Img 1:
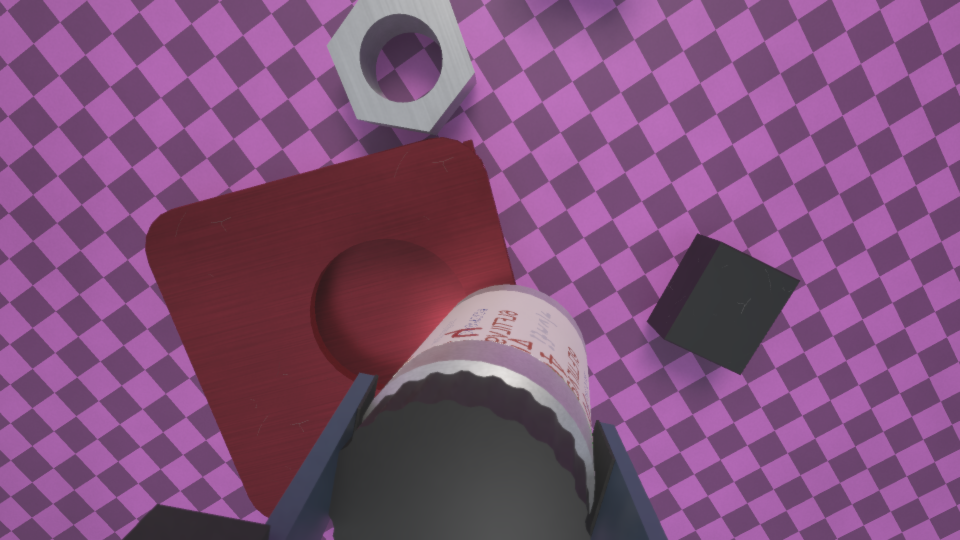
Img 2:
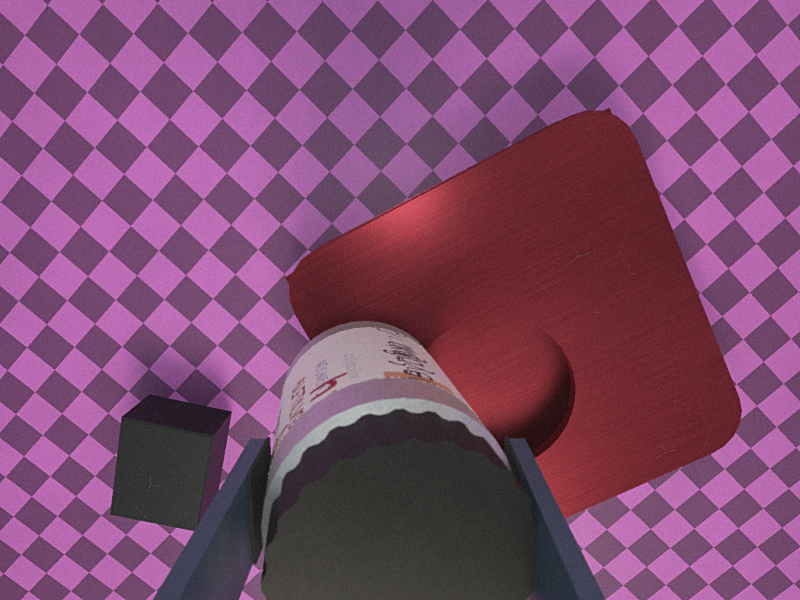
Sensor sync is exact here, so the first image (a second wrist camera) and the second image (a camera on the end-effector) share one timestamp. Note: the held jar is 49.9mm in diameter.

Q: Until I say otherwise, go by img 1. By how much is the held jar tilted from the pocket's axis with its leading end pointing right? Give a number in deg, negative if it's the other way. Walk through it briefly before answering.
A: Leading end at (510, 355)
50 mm back along its center line: (482, 436)
If it were straight, that would be at (519, 441)
The difference has a component of 36.2 px left
At about 4.27 px/mm, that's 36.2 / 4.27 = 8.5 mm
Its tail end leans asin(8.5 / 50) = 10° that way, so its leading end points right
Final answer: 10
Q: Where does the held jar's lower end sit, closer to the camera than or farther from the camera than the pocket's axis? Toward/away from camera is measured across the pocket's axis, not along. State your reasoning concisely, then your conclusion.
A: Img 1: leading end at (510, 355), pocket at (389, 317)
Img 2: leading end at (362, 395), pocket at (492, 396)
Let g be the gap along the axis, d the offset away from img 1's camera, and s the offset to the right in img 1
s ≈ 42.6 mm
In img 1 it looks -10.4 mm out along the axis: 0.37 g + 0.87 d - 0.32 s = -10.4
In img 2 it looks -15.9 mm out along the axis: 0.43 g - 0.81 d - 0.39 s = -15.9
Solving: g = 4.8 mm, d = 1.7 mm
Final answer: Farther
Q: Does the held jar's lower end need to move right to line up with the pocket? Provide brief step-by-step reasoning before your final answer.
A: Leading end at (510, 355), pocket at (389, 317)
Gap along the axis ≈ 5.1 mm
Pushed straight in, it lands at (510, 349)
Its miss has a component of 124.4 px right
Scale that way ≈ 2.92 px/mm
Offset = 124.4 / 2.92 = 42.6 mm
Final answer: No
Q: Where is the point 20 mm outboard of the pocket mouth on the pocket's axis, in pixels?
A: (375, 339)
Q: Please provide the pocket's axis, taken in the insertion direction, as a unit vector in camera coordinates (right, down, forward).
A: [0.00, -0.21, 0.98]
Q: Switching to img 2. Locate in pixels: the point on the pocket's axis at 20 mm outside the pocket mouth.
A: (505, 423)
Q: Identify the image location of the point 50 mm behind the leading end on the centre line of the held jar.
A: (384, 480)
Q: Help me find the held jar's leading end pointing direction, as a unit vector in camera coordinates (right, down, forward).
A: [-0.17, -0.19, 0.97]
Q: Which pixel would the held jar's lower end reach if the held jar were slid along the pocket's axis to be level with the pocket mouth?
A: (363, 389)
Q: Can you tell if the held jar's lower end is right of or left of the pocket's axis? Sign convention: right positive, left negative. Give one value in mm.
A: -41.8
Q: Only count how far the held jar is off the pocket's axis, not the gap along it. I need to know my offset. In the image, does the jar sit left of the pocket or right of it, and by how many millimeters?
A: Left of it, 41.8 mm
